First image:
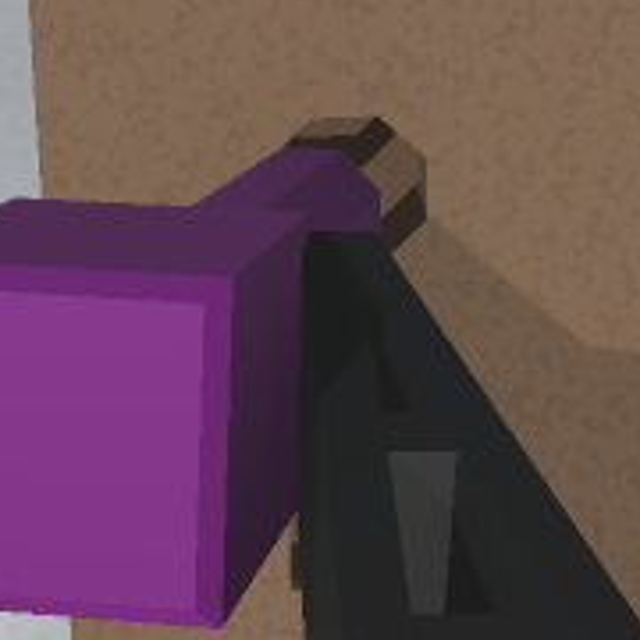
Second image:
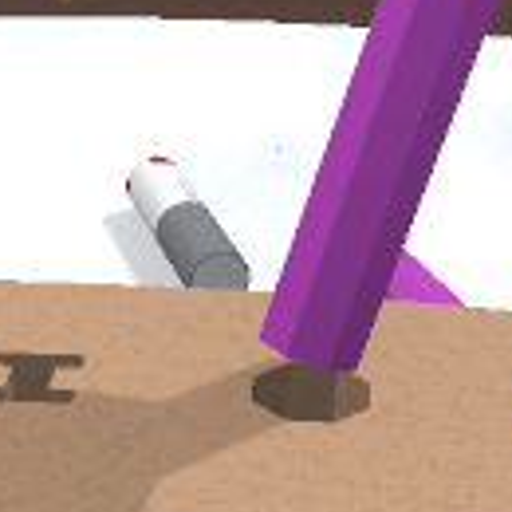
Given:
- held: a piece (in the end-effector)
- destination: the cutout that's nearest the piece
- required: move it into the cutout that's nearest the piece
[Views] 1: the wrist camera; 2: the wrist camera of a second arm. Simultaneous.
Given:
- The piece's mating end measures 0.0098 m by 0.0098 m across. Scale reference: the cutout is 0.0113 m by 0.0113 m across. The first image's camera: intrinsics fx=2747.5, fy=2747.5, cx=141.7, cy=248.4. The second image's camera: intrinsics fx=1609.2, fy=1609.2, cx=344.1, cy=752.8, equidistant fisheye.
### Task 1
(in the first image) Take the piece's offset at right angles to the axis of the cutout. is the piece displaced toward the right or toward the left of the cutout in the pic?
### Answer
toward the left
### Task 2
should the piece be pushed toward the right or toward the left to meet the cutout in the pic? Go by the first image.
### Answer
toward the right
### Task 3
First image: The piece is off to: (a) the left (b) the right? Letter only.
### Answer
a
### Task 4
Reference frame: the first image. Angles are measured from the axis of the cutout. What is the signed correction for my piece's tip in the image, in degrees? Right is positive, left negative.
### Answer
-8°
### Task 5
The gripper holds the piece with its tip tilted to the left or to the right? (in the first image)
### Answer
The tip is tilted to the right.
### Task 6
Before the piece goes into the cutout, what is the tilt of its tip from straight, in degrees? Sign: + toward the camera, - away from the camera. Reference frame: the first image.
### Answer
-17°
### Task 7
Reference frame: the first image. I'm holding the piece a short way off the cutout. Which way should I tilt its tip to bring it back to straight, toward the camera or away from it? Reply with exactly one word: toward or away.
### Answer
toward
